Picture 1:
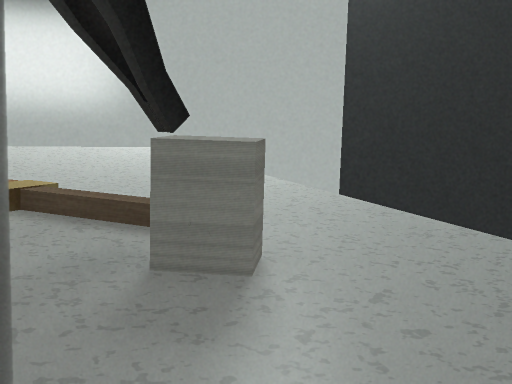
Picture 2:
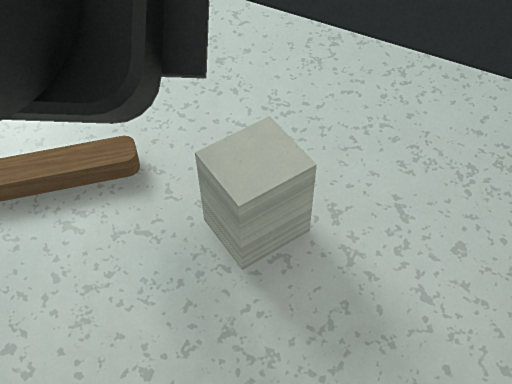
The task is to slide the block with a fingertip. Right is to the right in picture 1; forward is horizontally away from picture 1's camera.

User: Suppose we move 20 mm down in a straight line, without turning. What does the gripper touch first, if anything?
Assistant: Nothing
